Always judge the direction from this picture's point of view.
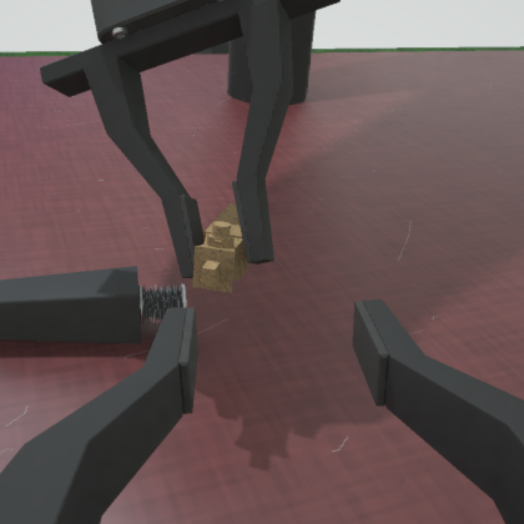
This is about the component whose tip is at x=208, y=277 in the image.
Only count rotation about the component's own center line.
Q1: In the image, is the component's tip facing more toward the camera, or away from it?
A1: toward

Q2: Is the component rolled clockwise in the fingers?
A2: yes

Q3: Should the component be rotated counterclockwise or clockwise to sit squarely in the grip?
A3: counterclockwise
